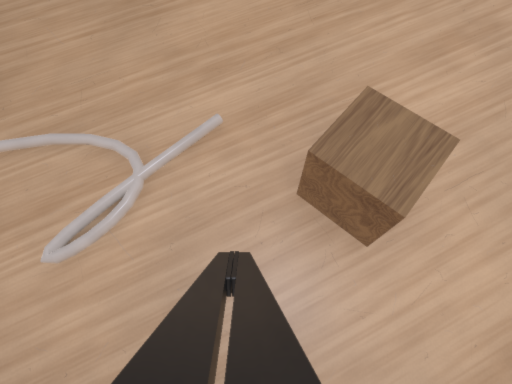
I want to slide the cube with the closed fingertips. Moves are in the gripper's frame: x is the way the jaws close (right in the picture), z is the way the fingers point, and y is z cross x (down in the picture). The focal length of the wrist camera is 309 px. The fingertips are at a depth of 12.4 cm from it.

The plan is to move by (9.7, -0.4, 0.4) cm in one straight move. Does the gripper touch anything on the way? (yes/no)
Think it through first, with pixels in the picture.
Path of the gripper's tip: (234, 259) to (472, 243)
Height above the table: 3.1 cm to 3.1 cm
Nothing is in the way.
Answer: no
